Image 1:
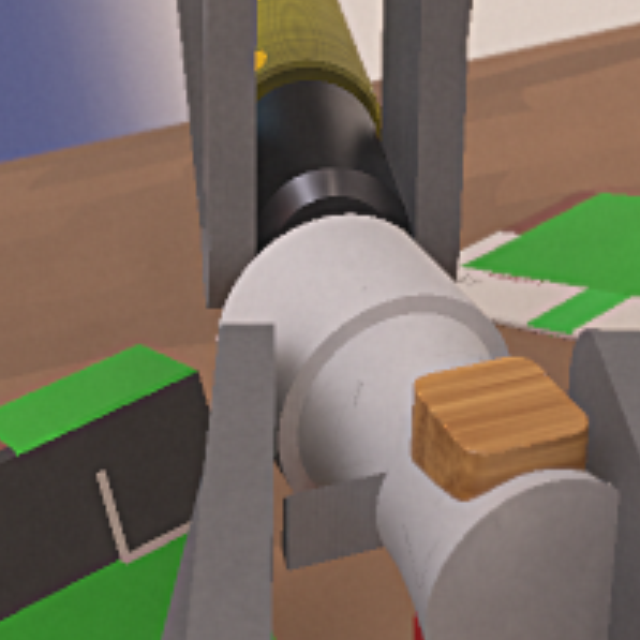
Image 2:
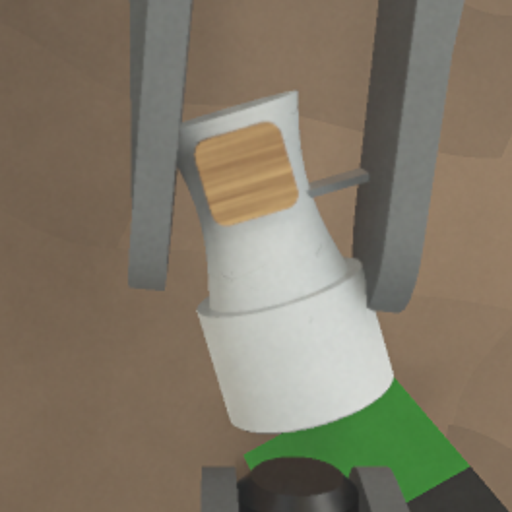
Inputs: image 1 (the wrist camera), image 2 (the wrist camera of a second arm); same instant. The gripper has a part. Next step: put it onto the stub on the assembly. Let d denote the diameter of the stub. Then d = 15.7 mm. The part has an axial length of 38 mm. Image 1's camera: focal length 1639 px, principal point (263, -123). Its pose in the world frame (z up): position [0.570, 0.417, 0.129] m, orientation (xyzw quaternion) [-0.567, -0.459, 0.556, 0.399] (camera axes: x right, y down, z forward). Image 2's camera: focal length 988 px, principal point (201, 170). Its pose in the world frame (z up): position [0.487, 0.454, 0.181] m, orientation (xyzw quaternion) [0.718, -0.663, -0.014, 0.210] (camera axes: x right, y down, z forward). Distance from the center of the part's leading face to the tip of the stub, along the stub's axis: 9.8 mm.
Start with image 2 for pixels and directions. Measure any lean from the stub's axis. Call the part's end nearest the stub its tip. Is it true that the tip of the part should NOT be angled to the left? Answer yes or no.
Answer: no
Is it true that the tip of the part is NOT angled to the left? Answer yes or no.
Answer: yes
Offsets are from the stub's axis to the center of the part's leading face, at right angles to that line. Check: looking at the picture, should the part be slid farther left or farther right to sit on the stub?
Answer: Farther left
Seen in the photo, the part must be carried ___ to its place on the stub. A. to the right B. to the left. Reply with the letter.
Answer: B
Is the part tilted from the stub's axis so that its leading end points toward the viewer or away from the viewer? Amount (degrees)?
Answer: Away, 0.1°
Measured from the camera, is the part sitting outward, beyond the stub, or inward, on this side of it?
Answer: Outward
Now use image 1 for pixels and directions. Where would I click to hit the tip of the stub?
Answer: (334, 251)
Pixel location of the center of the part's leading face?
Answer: (327, 321)
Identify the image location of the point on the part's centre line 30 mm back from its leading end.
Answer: (485, 522)
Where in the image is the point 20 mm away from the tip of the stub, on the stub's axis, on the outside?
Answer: (363, 360)
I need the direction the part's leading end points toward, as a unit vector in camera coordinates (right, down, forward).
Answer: [-0.36, -0.26, 0.89]
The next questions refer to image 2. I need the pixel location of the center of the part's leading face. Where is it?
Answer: (311, 396)
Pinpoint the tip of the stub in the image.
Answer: (296, 475)
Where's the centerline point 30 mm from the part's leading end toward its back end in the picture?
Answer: (245, 173)
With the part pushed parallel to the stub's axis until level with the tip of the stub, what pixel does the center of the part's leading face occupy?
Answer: (310, 469)
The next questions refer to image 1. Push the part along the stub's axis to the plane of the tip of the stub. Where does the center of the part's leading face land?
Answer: (315, 269)
